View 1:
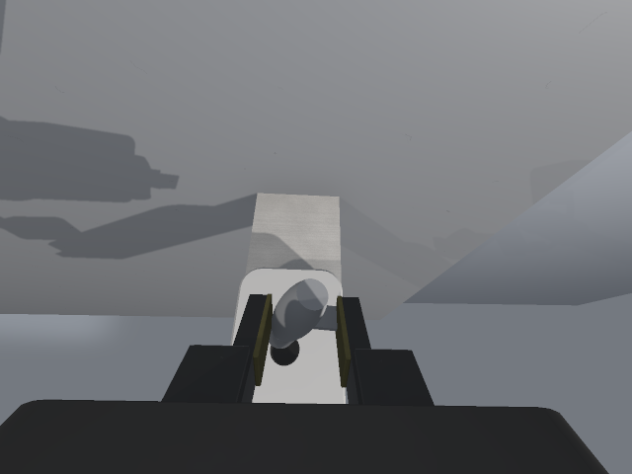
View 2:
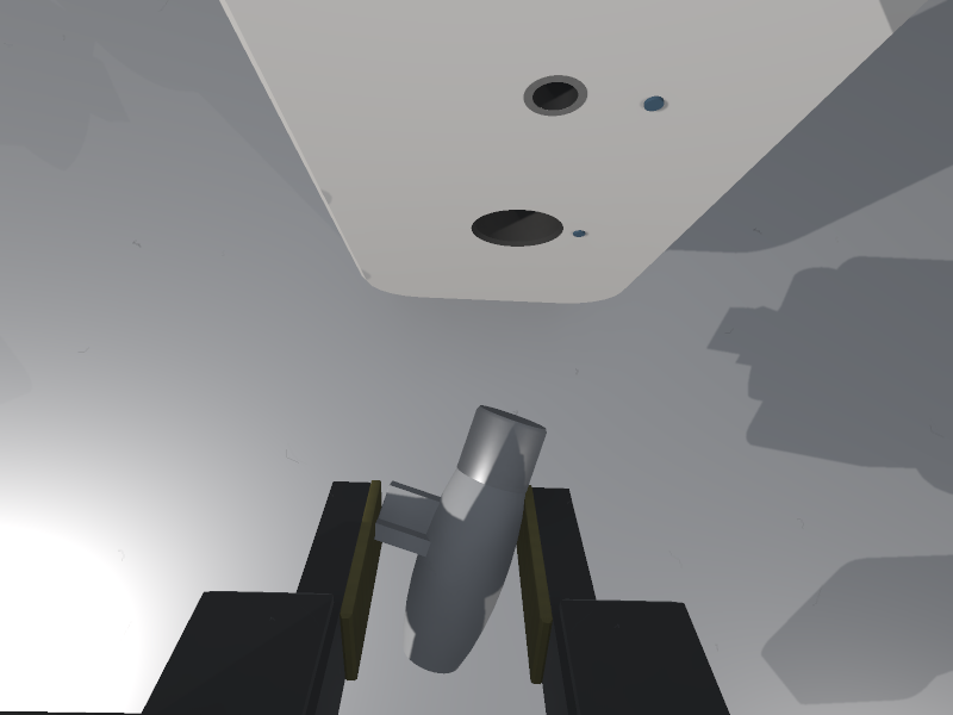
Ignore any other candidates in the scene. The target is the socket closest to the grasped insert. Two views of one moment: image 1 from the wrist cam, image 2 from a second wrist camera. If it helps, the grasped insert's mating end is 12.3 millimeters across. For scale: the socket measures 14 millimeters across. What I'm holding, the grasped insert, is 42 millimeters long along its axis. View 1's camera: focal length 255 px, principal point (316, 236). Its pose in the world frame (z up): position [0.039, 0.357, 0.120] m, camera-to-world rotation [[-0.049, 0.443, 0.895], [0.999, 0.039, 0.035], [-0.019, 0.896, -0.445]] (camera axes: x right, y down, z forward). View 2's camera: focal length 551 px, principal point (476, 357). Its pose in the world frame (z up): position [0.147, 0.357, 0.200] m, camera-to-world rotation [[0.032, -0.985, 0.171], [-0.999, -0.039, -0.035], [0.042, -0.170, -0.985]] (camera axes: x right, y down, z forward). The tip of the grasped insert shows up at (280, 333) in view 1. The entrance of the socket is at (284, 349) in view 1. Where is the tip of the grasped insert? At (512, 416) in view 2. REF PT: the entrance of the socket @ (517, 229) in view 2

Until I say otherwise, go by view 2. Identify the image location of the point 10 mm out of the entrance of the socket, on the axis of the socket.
(515, 287)

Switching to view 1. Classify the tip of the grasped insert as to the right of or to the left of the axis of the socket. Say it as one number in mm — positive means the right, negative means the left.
-0.3

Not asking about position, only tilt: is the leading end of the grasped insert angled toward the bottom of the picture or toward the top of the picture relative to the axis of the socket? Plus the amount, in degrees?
Down, 10 degrees

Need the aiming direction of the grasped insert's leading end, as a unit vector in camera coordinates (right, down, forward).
[-0.34, 0.57, 0.75]

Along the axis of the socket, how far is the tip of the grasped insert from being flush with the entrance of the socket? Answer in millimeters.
31.0 mm

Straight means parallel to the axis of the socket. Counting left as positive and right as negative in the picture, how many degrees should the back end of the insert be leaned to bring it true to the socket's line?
17°

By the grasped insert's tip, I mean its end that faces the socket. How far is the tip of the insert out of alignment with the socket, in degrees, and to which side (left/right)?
17 degrees, left

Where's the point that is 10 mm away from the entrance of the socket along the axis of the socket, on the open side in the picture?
(283, 348)

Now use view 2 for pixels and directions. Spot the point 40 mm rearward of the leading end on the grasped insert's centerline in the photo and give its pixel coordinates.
(434, 643)

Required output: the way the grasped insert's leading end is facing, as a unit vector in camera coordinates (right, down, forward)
[0.32, -0.95, -0.01]

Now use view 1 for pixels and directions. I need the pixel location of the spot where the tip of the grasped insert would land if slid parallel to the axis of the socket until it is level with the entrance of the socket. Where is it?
(284, 339)

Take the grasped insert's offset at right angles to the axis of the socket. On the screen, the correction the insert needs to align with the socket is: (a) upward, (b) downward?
(b) downward

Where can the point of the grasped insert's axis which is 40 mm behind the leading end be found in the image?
(310, 296)

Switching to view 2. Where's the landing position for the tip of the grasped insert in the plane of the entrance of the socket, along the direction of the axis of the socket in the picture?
(516, 240)
